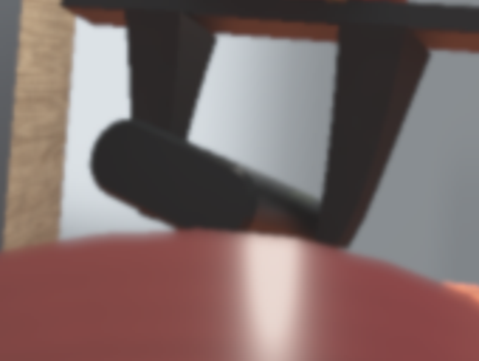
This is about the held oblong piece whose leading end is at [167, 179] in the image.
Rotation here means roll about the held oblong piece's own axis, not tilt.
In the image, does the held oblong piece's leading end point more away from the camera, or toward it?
toward
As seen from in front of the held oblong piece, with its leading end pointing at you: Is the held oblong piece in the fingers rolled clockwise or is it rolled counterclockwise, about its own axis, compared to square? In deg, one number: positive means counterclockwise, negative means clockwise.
-15.6
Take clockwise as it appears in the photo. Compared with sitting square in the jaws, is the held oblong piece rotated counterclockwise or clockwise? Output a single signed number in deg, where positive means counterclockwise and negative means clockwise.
-15.6
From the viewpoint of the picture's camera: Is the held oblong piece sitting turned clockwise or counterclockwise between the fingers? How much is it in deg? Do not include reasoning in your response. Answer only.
15.6 degrees clockwise
